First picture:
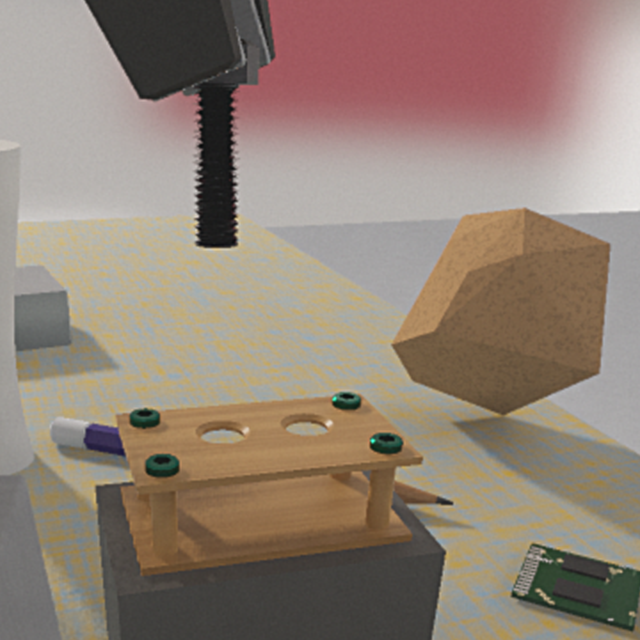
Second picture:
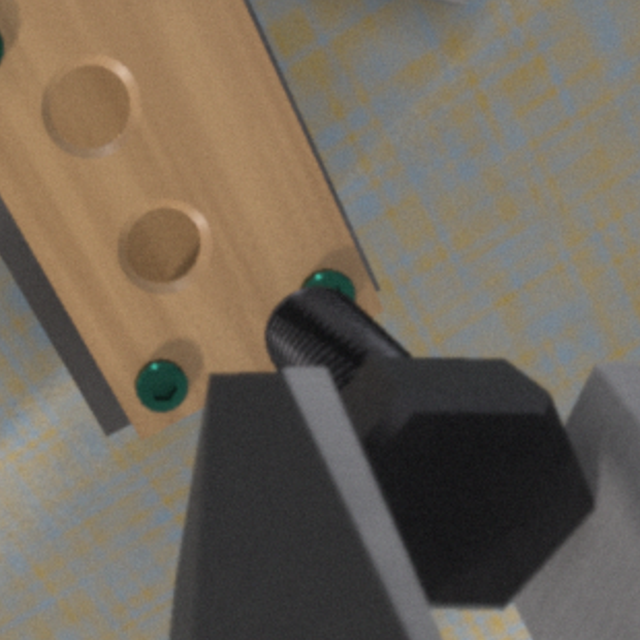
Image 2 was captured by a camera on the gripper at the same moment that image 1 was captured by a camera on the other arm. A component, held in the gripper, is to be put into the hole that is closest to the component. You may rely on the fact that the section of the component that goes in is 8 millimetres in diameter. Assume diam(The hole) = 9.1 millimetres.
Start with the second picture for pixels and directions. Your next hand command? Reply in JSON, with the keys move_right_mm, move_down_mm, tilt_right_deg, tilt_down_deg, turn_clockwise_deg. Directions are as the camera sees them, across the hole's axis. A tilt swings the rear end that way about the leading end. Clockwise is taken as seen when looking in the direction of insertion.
{"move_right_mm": -5.3, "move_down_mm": 0.3, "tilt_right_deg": 4, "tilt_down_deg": -1, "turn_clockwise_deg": 0}
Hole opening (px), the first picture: (222, 431)
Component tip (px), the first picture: (216, 245)
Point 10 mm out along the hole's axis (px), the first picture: (222, 386)
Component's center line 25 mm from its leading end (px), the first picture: (216, 86)
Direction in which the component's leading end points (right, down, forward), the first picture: [-0.01, 0.90, 0.43]
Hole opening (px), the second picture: (164, 247)
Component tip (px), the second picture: (312, 331)
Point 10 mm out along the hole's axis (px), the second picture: (180, 264)
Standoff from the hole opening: 38.4 mm
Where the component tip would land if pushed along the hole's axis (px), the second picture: (210, 244)
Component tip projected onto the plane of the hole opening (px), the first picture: (216, 442)

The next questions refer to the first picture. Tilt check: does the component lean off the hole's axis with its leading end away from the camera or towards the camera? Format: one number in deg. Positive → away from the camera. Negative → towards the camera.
-4
